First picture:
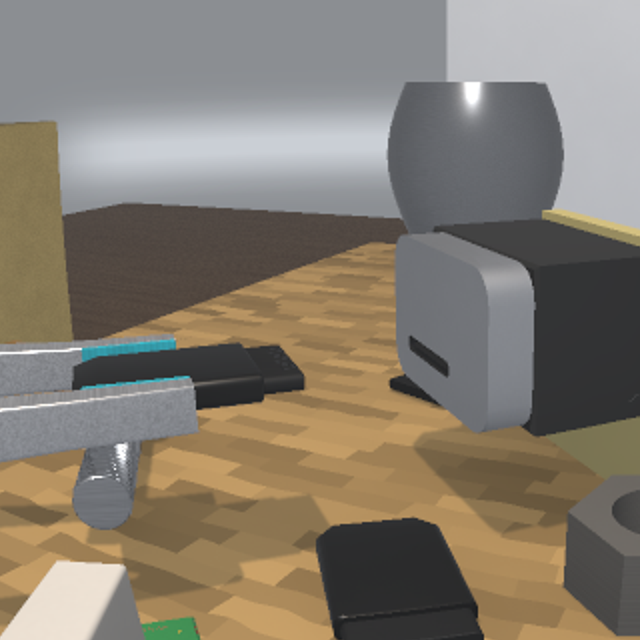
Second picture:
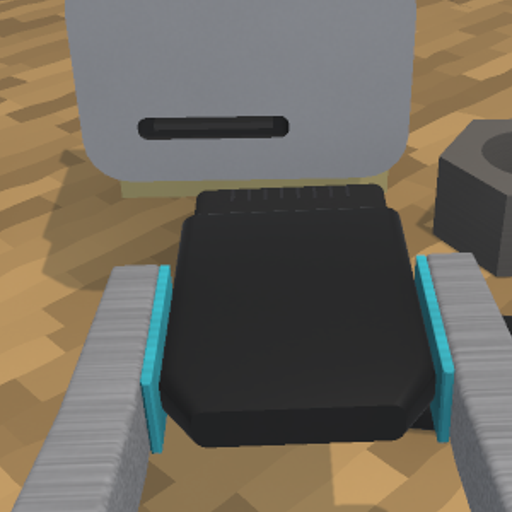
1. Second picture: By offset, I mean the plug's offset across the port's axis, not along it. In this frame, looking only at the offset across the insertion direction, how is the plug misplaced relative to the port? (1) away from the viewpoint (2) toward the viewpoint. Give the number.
2

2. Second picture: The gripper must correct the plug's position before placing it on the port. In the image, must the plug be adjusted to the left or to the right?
To the left
